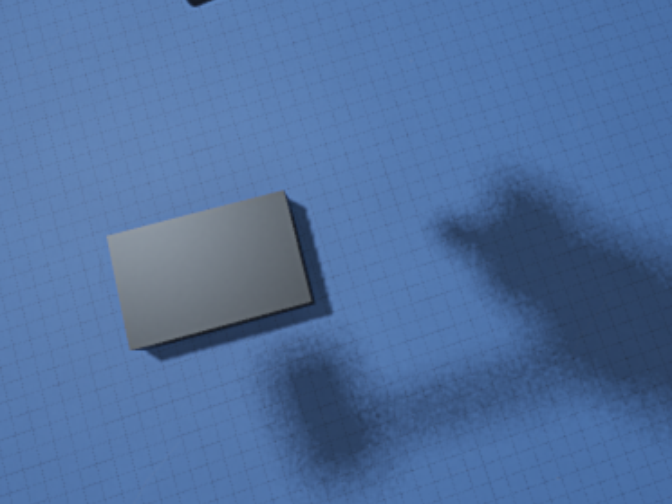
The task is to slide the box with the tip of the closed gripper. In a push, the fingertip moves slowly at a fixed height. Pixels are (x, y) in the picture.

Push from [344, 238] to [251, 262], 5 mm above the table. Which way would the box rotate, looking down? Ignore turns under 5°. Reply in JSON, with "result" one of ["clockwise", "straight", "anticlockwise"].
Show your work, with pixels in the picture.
In the picture, it goes mostly left.
The center of mass is at [213, 270].
The push's line passes through the center of mass.
Pushing left, through the center of mass, slides it with almost no turn.
Answer: {"result": "straight"}
